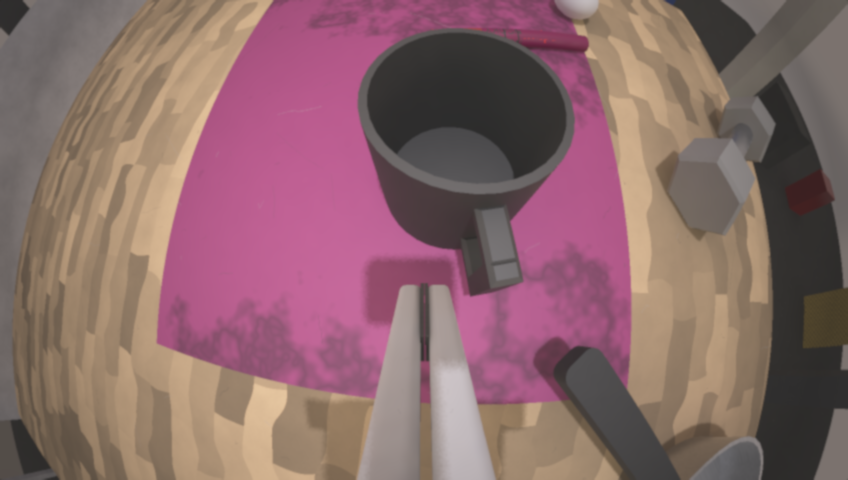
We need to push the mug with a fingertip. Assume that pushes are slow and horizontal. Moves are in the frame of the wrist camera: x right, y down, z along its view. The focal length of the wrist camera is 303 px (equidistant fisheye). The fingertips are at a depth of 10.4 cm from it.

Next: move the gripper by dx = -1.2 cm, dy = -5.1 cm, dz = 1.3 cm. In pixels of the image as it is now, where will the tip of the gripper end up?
(393, 160)

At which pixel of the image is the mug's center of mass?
(460, 164)

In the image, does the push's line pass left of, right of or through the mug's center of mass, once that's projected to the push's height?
Left of it

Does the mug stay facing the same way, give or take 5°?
No.

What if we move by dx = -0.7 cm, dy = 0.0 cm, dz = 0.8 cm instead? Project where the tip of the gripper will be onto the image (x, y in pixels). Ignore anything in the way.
(404, 291)

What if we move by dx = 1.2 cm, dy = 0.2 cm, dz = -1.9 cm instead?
(465, 312)

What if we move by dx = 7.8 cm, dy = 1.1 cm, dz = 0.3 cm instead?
(611, 312)
